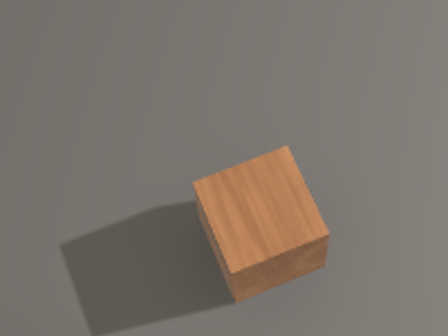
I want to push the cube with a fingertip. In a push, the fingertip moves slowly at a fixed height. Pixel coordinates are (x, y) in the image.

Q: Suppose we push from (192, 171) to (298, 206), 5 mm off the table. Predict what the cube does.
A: It slides, and turns clockwise by about 30° (seen from above).
